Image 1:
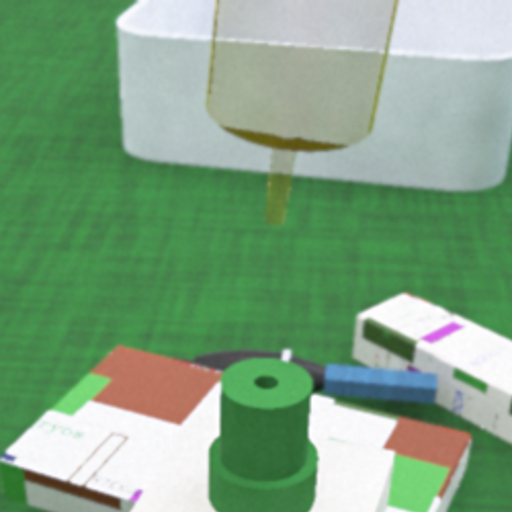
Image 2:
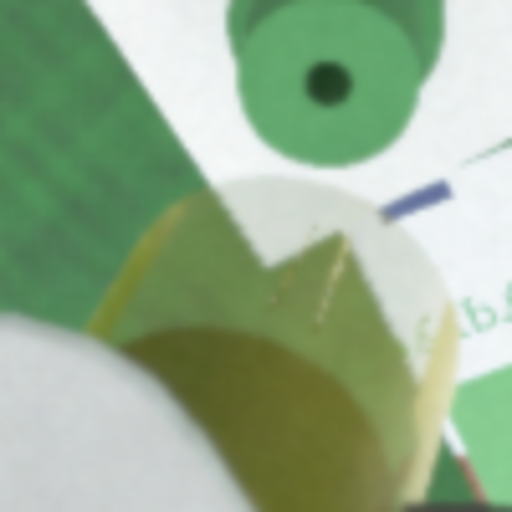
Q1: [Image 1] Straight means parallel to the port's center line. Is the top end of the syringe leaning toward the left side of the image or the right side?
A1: Right side
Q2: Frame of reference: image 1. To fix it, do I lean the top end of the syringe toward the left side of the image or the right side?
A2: Left side
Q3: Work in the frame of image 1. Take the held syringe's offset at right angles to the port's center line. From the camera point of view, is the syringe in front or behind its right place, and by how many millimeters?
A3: Behind, 2 mm
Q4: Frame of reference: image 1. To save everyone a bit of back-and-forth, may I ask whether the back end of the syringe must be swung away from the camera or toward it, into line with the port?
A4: Away
